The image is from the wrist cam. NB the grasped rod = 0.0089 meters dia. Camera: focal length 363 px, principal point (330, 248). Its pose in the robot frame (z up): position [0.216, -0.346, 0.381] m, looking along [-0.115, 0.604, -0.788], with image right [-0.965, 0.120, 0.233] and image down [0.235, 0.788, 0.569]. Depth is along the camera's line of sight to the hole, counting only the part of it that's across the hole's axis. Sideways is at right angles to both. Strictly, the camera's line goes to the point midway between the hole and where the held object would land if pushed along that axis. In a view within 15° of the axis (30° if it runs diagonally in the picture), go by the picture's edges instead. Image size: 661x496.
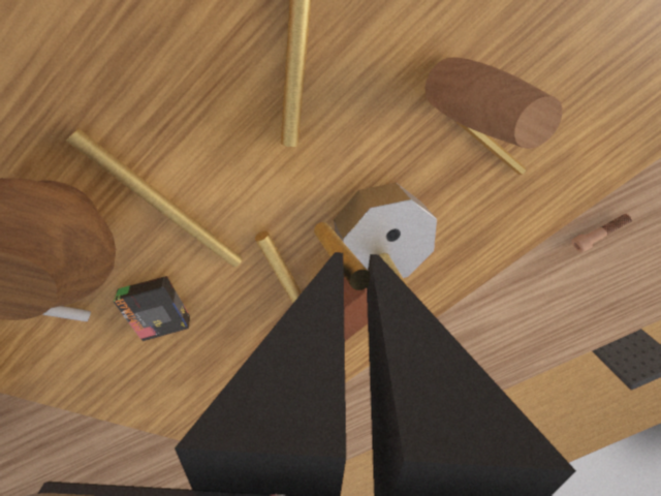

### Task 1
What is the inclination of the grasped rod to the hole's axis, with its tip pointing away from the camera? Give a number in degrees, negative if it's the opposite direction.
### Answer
13
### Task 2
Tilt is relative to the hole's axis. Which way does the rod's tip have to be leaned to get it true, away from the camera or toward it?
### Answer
Toward
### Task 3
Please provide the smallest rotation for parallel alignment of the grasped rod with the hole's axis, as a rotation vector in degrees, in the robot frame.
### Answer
[-15, 3, 0]
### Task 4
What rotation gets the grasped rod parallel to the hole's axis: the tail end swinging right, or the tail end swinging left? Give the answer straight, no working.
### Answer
Left
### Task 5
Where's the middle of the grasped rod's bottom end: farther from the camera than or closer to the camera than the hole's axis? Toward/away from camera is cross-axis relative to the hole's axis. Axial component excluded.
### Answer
Closer
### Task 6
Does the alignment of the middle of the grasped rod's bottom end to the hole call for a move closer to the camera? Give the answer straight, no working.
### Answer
No
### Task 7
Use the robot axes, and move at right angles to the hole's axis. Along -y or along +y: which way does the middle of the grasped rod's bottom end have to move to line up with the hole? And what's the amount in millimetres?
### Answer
+y, 17 mm
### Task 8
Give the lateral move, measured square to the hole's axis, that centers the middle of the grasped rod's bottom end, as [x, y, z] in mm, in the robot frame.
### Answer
[-41.1, 17.0, 0.0]
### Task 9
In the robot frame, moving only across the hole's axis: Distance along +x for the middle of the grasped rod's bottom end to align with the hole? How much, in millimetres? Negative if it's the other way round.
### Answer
-41
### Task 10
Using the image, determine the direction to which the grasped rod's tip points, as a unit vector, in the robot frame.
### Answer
[0.06, 0.25, -0.97]
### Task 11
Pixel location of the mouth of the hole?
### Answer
(393, 235)
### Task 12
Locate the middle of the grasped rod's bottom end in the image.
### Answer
(322, 230)
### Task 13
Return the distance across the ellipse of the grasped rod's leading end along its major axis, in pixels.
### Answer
17 px
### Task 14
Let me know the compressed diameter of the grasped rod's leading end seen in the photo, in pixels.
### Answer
15 px
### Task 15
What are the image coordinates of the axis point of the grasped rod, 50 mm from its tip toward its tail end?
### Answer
(350, 266)
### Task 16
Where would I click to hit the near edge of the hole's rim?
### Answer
(390, 229)
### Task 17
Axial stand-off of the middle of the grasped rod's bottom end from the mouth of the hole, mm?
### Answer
3 mm
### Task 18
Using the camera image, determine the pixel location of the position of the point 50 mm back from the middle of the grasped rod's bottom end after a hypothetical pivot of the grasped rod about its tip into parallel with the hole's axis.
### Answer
(347, 292)
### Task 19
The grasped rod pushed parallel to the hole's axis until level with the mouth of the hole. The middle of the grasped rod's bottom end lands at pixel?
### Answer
(320, 227)
